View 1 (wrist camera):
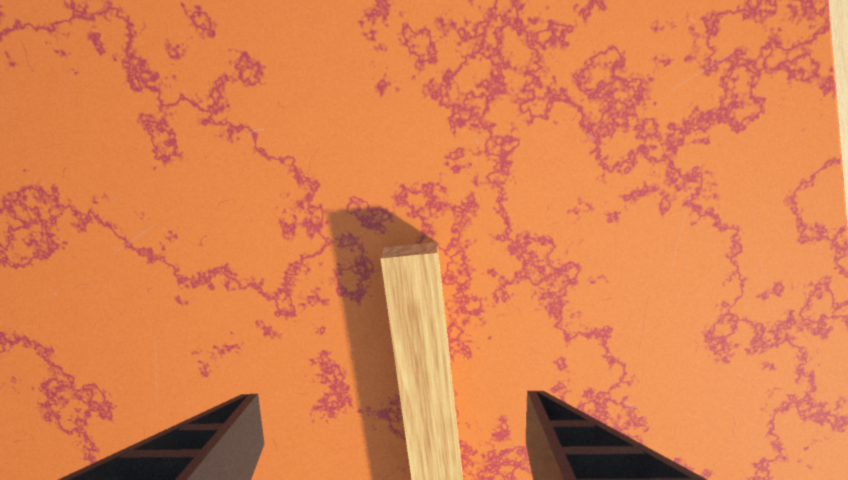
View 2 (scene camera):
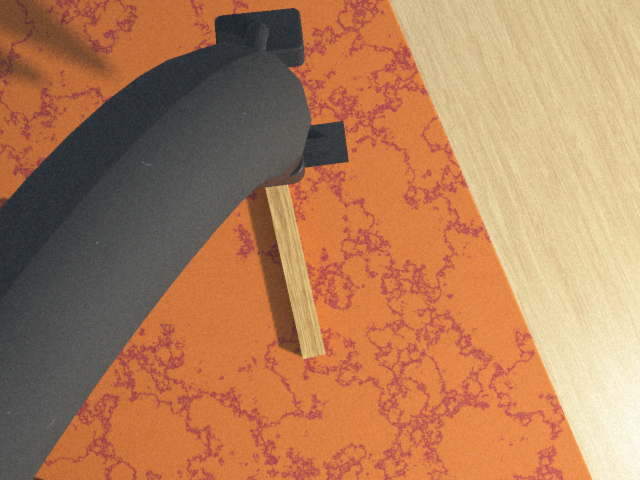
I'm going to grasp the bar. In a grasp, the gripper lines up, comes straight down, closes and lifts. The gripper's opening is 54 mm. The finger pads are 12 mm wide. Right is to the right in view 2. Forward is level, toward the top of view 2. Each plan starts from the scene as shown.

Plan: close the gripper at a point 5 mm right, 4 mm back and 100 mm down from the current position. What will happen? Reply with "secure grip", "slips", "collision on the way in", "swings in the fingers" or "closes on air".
secure grip

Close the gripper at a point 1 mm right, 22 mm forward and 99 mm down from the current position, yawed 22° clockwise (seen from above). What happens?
The fingers miss it, and close on air.

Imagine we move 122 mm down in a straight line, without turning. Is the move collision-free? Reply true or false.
false
